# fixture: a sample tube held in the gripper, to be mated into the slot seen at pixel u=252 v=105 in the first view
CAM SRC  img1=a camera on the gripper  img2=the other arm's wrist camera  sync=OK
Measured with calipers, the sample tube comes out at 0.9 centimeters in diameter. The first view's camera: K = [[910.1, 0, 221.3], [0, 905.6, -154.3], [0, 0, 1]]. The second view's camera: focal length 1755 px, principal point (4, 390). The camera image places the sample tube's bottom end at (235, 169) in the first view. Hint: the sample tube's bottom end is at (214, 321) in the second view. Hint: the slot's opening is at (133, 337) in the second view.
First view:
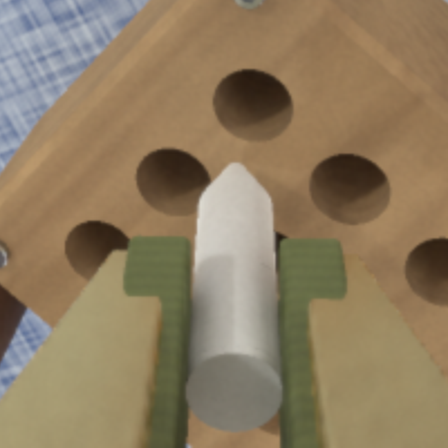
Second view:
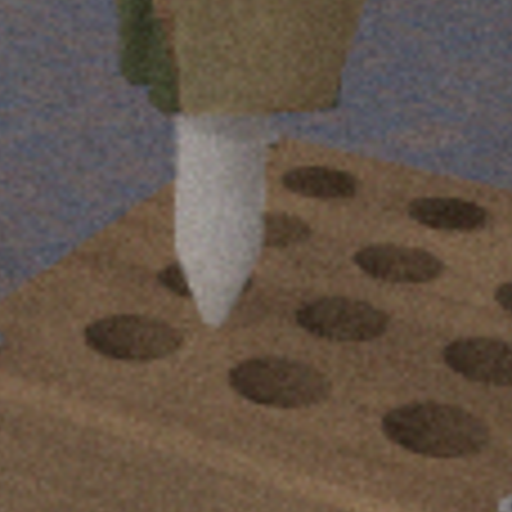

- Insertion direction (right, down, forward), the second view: [-0.02, 0.87, 0.50]
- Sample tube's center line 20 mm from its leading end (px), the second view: (222, 132)
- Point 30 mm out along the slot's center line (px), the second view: (152, 64)
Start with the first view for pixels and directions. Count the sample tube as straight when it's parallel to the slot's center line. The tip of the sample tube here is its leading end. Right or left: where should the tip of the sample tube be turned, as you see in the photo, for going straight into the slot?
right
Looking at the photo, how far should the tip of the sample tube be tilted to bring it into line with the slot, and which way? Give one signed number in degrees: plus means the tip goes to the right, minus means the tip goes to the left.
9°
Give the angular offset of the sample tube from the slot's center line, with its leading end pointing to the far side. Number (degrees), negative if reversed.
2
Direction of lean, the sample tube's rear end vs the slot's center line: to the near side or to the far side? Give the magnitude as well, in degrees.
Near side, 2°
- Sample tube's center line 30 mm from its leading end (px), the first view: (234, 352)
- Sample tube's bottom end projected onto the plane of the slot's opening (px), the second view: (212, 341)
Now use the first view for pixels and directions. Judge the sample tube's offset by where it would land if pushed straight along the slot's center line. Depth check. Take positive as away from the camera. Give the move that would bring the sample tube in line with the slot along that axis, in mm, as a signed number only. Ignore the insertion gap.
-8.3
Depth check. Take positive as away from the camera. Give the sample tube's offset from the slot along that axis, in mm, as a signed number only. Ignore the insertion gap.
+8.3
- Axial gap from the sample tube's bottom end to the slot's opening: 2.4 mm
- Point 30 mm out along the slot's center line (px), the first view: (205, 263)
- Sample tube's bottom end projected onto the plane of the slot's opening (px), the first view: (238, 159)
